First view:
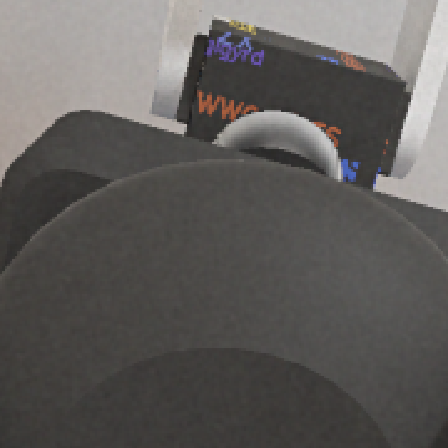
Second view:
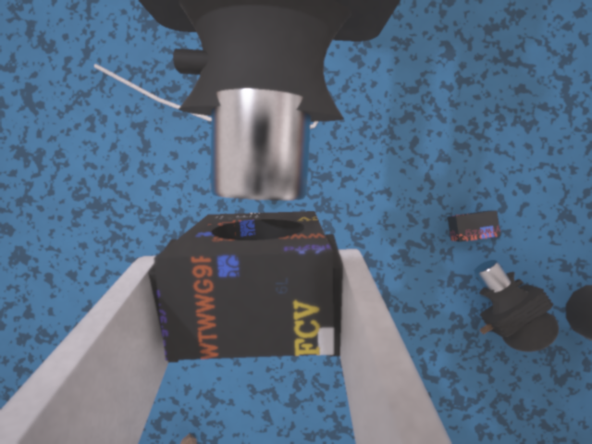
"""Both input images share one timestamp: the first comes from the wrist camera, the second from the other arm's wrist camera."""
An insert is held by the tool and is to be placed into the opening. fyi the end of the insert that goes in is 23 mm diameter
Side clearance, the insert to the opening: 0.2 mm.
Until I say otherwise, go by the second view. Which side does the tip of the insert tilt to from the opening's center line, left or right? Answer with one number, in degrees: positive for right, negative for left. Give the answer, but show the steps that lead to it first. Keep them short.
Tip at (258, 196)
30 mm back along its center line: (263, 65)
If it were straight, that would be at (252, 63)
The difference has a component of 11.4 px right
At about 4.43 px/mm, that's 11.4 / 4.43 = 2.6 mm
Its rear end leans asin(2.6 / 30) = 5° that way, so its tip points left
=> -5
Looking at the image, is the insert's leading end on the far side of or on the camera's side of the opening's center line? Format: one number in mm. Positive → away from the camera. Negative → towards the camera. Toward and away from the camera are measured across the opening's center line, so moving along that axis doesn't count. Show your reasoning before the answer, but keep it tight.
The second view: tip at (258, 196), opening at (258, 228)
The first view: tip at (273, 177), opening at (271, 175)
Let g be the gap along the axis, d the offset away from the second view's camera, and s the offset to the right in the second view
s ≈ 0.5 mm
In the second view it looks 7.8 mm out along the axis: 0.98 g + 0.22 d = 7.8
In the first view it looks 0.4 mm out along the axis: 0.27 g + 0.91 d - 0.32 s = 0.4
Solving: g = 8.4 mm, d = -1.9 mm
=> -1.9
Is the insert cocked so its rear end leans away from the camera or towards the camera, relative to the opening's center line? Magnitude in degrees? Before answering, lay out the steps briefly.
Tip at (258, 196)
30 mm back along its center line: (263, 65)
If it were straight, that would be at (252, 63)
The difference has a component of 1.9 px away from the camera
At about 1.07 px/mm, that's 1.9 / 1.07 = 1.8 mm
Its rear end leans asin(1.8 / 30) = 3° that way, so its tip points towards the camera
=> away, 3 degrees
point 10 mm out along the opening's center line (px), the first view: (274, 191)
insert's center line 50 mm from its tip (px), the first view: (252, 310)
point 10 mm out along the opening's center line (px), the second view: (256, 188)
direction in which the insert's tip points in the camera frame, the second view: [-0.05, 0.99, 0.13]
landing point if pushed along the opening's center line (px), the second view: (260, 230)
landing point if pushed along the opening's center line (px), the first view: (270, 164)
